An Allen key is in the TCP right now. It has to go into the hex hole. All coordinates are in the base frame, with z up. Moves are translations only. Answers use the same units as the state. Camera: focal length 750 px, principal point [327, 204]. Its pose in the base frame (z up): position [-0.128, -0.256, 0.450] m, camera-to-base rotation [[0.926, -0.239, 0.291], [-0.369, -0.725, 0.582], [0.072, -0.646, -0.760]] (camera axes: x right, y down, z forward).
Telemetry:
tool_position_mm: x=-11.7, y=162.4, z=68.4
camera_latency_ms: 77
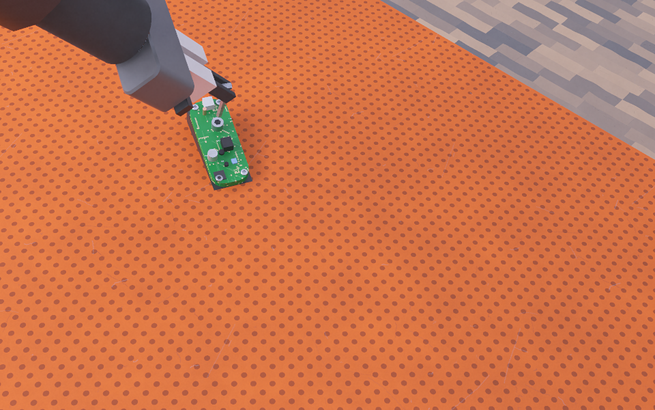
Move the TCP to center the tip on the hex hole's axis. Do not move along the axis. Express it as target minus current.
x=-0.3, y=1.6, z=0.4
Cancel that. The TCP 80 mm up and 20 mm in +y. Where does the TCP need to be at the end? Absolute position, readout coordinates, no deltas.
x=-11.7, y=182.4, z=148.4
